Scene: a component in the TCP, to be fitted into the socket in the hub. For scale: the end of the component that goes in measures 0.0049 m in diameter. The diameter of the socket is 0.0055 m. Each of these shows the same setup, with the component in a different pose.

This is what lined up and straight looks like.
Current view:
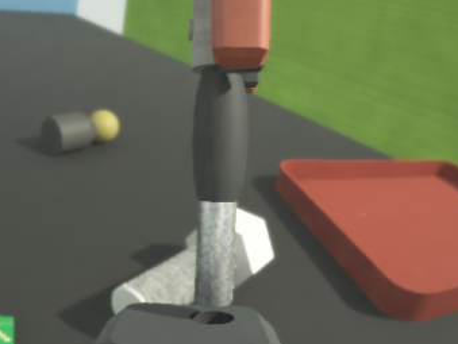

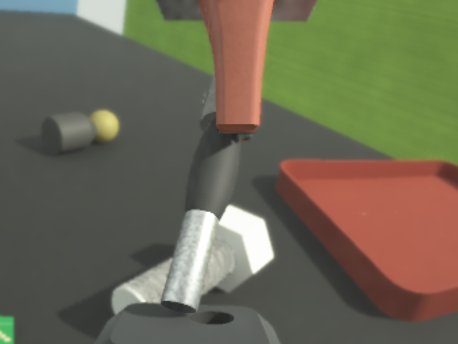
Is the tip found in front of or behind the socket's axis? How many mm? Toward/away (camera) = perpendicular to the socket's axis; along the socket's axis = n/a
1 mm in front
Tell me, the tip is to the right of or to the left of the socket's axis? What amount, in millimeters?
4 mm left
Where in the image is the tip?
[178, 307]
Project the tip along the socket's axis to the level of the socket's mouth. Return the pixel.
[177, 317]

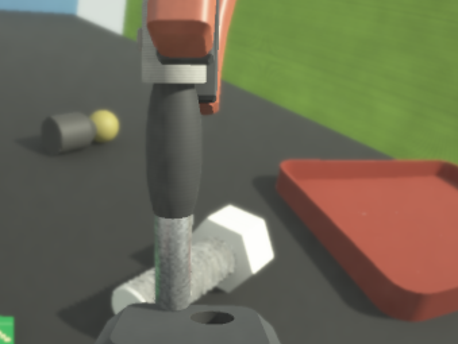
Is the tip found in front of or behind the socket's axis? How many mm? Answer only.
4 mm behind
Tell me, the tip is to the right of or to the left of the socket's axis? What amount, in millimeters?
5 mm left
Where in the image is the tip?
[172, 302]
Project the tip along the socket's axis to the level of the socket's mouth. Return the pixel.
[172, 307]

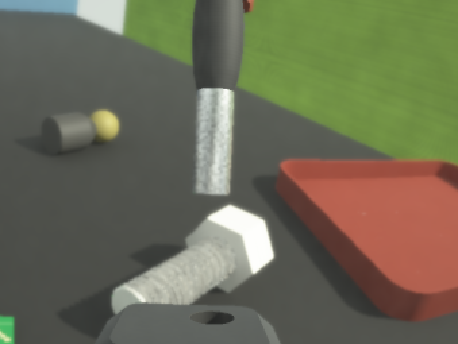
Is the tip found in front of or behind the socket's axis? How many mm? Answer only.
1 mm behind
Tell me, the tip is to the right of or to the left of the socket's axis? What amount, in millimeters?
1 mm left
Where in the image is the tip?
[210, 193]
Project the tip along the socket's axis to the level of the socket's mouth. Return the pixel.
[204, 314]

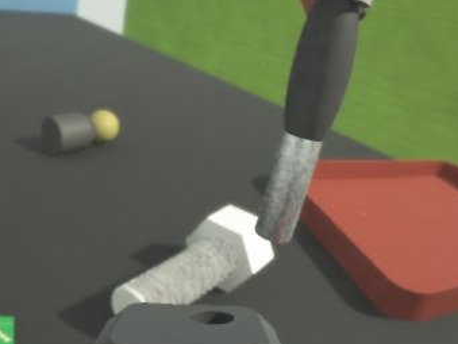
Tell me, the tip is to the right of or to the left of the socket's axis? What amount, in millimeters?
7 mm right
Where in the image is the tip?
[271, 234]
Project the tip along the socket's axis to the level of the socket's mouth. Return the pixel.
[266, 318]

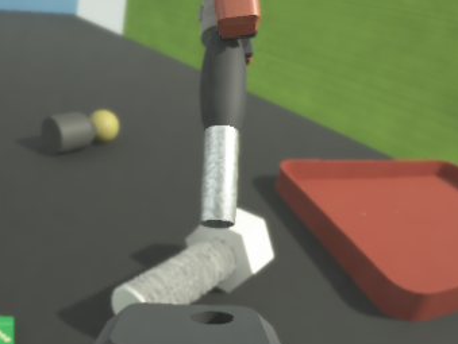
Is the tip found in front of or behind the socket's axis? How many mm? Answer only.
2 mm behind
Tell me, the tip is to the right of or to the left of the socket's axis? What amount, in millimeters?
0 mm
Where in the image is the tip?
[217, 224]
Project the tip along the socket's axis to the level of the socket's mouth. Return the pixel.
[212, 312]
